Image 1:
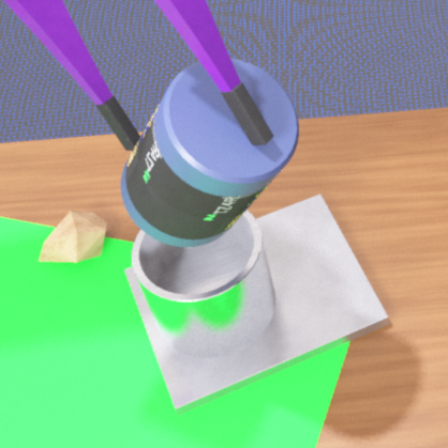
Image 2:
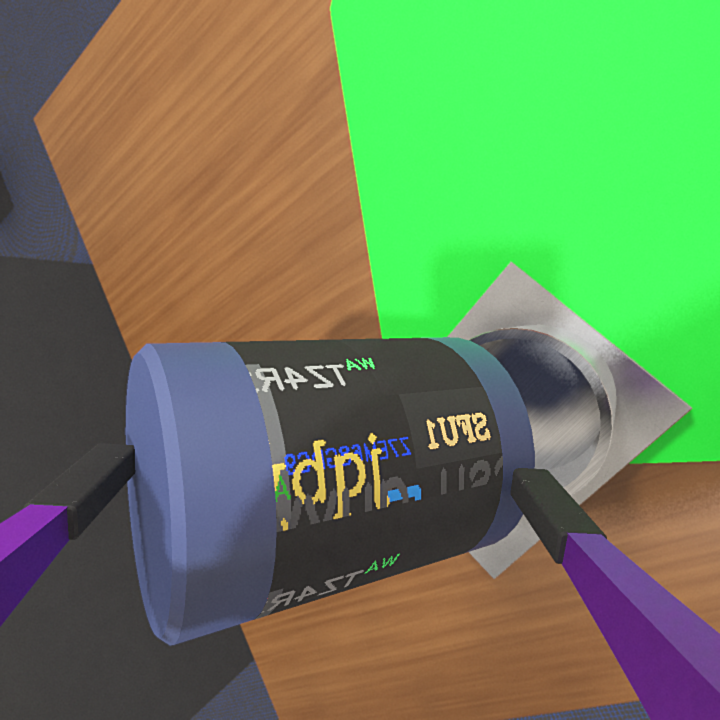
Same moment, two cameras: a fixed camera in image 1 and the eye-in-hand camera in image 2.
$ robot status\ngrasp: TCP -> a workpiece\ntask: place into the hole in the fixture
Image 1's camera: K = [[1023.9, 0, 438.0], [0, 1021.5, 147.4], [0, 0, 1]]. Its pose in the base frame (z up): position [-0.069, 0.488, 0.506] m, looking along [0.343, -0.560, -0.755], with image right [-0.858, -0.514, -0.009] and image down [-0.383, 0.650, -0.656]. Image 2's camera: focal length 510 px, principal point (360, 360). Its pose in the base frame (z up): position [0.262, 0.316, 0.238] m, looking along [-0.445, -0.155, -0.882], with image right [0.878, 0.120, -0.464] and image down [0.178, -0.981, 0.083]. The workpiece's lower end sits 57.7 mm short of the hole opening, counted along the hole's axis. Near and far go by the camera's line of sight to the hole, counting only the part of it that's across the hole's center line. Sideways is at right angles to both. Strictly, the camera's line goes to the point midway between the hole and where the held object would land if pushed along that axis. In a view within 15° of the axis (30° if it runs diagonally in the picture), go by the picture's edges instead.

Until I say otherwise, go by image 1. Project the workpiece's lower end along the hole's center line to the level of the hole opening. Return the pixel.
(201, 254)

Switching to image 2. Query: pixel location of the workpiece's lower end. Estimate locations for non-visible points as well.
(456, 439)

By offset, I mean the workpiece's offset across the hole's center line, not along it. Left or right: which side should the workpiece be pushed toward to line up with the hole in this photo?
right

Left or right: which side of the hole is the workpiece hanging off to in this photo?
left

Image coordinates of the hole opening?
(511, 418)

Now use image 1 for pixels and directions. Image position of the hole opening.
(196, 246)

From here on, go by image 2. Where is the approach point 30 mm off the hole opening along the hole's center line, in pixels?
(494, 434)

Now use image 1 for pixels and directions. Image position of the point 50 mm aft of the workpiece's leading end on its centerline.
(209, 152)

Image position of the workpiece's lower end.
(181, 191)

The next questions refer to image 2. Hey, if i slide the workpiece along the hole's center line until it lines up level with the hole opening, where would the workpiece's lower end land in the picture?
(498, 408)

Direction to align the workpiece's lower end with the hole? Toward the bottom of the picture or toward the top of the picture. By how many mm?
down, 4 mm

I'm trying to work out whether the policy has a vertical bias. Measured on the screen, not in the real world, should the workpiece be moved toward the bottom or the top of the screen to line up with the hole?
Bottom

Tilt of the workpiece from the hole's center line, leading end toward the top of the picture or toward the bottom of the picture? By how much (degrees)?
0 degrees

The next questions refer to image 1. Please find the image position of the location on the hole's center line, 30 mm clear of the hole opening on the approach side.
(186, 214)

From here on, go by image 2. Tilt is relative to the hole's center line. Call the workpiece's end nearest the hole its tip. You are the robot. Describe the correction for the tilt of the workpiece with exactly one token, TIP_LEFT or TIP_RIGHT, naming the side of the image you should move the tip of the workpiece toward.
TIP_LEFT

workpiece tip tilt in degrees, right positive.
31
